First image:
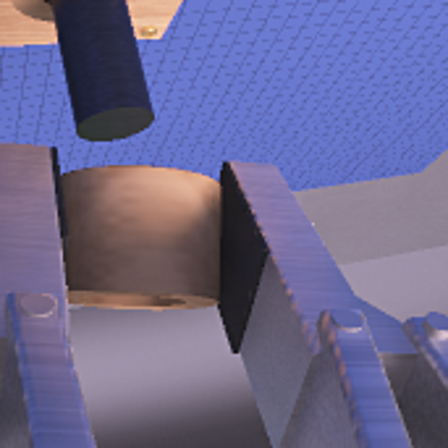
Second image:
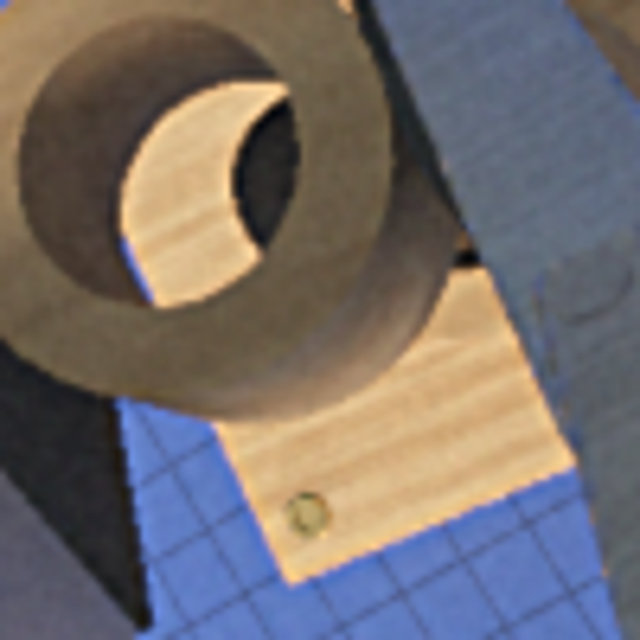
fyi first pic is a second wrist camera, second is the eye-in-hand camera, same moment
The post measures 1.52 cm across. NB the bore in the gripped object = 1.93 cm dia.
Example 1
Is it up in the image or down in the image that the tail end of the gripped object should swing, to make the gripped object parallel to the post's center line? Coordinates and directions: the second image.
Down

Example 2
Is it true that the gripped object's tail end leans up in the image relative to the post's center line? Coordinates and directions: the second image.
Yes

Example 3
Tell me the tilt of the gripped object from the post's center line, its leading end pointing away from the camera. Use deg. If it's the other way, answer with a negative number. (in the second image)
+7.8

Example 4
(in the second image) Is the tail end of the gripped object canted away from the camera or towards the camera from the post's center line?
Towards

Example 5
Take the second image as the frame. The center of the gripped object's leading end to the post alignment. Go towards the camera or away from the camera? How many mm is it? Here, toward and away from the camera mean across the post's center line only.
1.2 mm towards

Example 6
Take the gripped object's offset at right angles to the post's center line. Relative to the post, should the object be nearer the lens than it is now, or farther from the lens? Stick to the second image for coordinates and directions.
Nearer
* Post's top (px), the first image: (115, 125)
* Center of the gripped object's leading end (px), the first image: (136, 185)
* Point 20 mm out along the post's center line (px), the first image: (136, 224)
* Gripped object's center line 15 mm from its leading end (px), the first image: (134, 266)
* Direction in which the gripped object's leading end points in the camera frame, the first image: [0.07, -0.97, 0.25]
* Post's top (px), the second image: (322, 185)
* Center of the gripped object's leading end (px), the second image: (247, 211)
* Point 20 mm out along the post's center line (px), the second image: (221, 202)
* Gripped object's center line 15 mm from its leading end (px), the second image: (184, 175)
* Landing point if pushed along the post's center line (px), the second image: (310, 200)
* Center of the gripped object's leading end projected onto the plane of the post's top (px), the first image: (123, 123)
